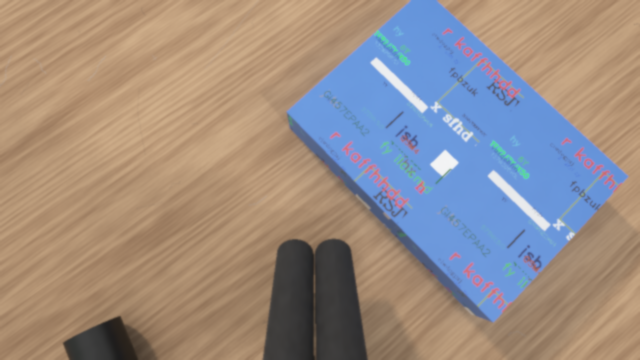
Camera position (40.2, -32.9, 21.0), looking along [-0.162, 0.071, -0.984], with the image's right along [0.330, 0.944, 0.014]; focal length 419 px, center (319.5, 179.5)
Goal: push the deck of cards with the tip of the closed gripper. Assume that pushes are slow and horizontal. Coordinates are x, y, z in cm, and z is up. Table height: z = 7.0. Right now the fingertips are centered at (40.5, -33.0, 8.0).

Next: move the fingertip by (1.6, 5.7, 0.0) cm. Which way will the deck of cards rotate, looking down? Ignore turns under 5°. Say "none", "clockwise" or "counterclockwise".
counterclockwise
